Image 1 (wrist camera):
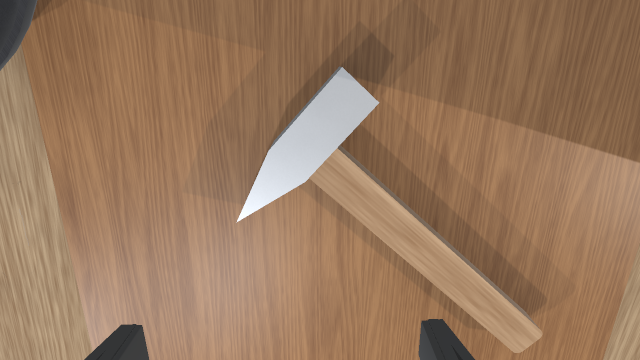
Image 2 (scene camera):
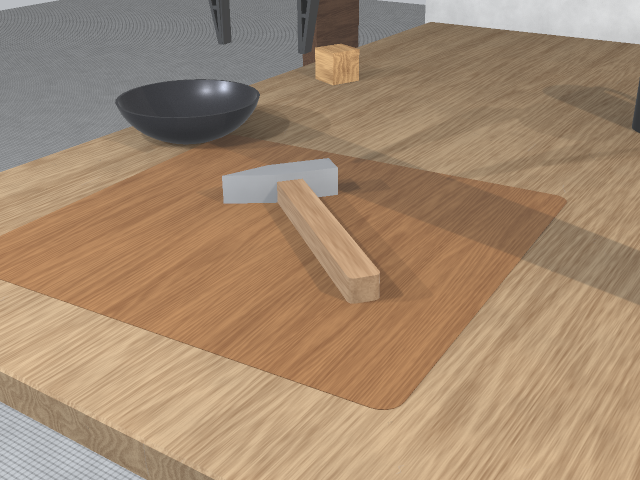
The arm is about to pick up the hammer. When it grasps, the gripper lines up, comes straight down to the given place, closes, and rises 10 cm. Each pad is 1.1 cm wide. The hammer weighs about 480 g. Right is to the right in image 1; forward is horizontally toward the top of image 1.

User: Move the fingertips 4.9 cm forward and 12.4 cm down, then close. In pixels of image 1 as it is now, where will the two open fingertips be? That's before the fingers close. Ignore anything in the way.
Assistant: (235, 102) and (365, 100)

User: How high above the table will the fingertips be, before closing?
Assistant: 1.4 cm

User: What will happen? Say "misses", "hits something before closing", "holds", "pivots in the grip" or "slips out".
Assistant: hits something before closing

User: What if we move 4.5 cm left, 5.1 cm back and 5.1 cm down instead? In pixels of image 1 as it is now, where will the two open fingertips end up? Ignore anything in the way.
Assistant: (114, 351) and (276, 348)

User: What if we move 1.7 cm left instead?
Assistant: (80, 342) and (354, 337)

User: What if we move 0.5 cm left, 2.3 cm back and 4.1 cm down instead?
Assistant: (191, 313) and (374, 310)

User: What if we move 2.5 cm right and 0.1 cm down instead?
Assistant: (243, 337) and (511, 332)

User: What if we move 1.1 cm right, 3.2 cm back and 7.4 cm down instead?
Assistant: (247, 281) and (394, 279)

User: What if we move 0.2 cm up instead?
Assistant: (142, 348) and (421, 343)
